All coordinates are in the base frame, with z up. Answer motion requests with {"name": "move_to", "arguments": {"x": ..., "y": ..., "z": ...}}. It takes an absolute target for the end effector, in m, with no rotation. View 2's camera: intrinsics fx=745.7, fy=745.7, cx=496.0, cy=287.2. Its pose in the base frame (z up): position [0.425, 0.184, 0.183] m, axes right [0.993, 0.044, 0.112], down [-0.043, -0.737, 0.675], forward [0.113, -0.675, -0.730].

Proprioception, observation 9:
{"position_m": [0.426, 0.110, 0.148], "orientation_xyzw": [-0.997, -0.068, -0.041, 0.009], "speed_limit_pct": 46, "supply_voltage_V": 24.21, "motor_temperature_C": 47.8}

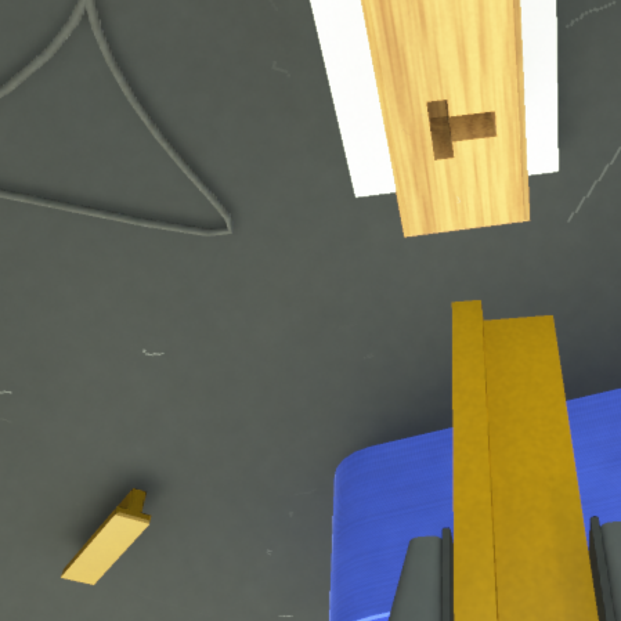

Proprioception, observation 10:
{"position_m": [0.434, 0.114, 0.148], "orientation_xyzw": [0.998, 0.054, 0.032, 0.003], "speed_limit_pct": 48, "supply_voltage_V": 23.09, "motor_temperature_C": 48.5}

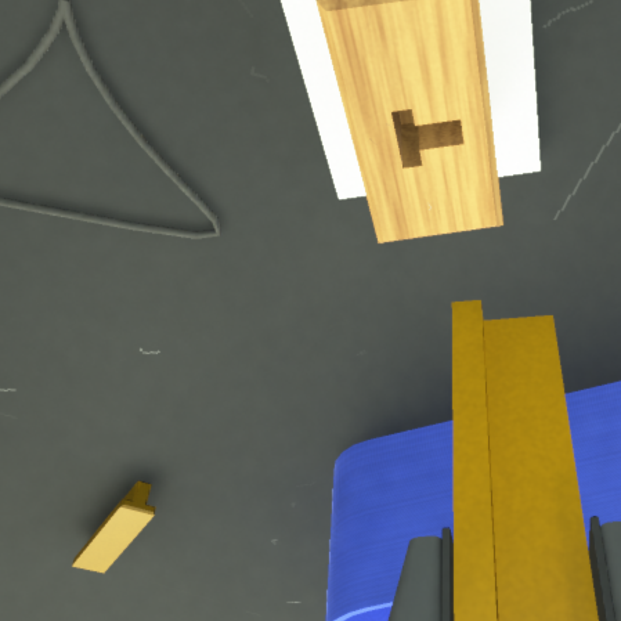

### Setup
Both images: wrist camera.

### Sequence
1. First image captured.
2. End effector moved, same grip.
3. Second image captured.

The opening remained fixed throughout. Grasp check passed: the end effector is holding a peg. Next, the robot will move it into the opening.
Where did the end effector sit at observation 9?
[0.426, 0.110, 0.148]
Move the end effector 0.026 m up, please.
{"name": "move_to", "arguments": {"x": 0.434, "y": 0.114, "z": 0.174}}
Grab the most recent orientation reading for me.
[0.998, 0.054, 0.032, 0.003]
